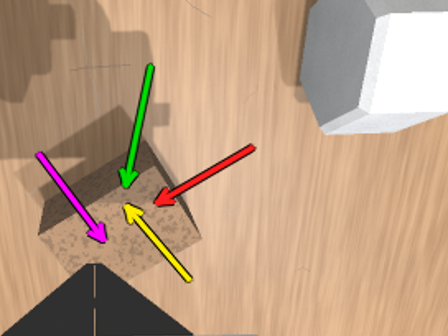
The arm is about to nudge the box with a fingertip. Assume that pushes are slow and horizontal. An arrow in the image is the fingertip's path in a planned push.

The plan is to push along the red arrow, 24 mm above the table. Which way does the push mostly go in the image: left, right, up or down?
left

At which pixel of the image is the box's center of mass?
(118, 219)

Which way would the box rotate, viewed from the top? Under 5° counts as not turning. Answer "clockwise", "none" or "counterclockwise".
none
